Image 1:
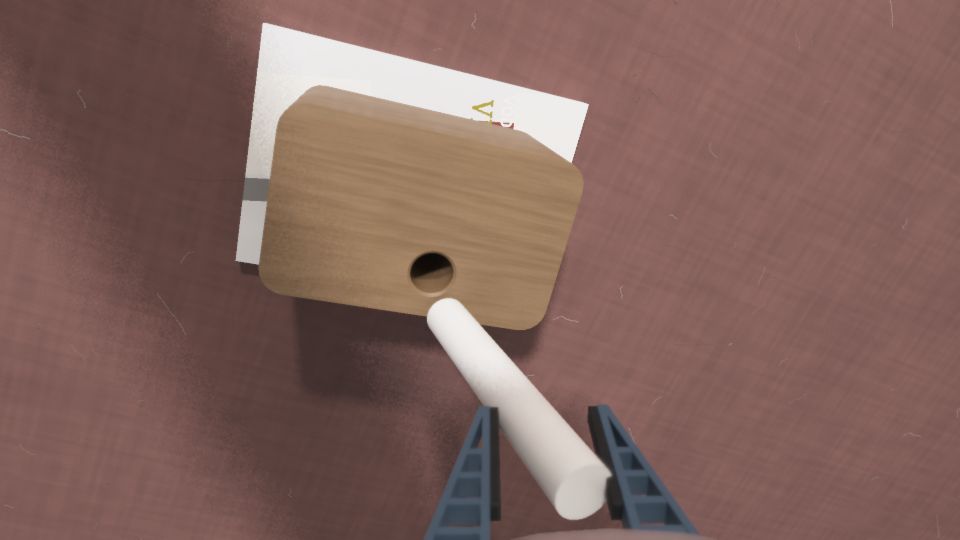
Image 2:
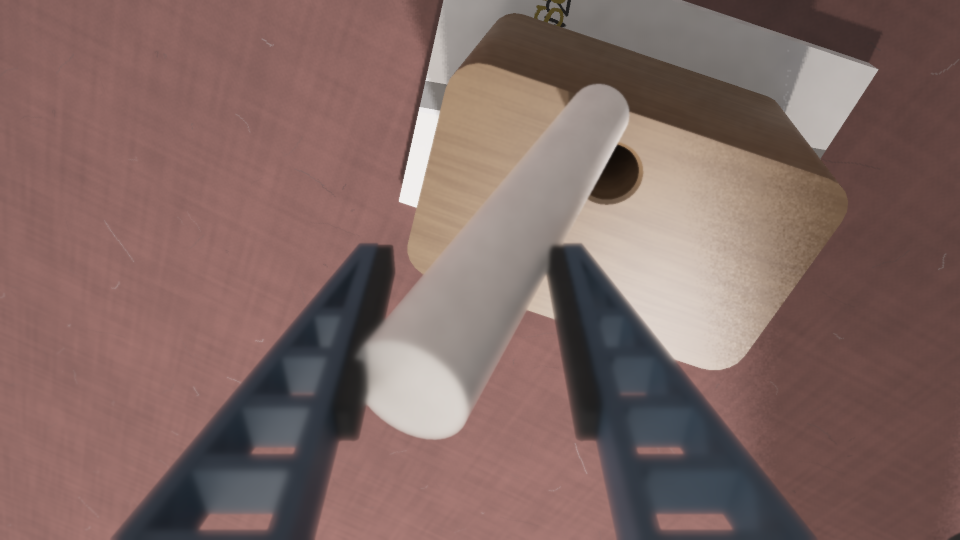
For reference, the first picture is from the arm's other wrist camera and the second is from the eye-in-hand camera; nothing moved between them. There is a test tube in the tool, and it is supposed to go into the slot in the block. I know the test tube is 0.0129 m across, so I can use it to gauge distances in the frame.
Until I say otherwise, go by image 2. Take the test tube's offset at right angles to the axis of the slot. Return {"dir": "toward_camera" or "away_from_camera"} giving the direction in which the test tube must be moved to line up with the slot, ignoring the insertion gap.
{"dir": "away_from_camera"}
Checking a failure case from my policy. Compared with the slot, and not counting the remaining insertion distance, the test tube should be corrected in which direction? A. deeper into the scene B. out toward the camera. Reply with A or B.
A
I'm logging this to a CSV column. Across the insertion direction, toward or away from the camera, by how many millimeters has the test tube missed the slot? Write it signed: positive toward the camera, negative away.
14.7
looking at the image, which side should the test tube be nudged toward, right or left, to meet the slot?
right
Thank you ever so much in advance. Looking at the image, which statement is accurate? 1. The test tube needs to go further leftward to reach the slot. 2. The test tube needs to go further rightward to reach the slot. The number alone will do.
2
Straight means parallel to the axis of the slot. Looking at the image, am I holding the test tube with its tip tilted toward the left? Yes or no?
No
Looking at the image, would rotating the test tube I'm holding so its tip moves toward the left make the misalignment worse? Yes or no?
No
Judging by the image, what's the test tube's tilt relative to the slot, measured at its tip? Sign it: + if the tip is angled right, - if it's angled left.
12°
